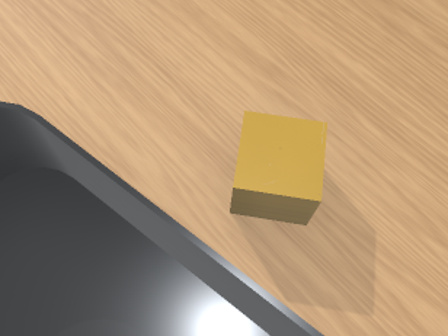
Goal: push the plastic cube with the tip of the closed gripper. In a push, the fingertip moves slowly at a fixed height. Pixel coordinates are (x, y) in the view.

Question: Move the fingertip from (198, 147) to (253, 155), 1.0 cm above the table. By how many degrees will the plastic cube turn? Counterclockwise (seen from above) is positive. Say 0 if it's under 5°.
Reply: -28
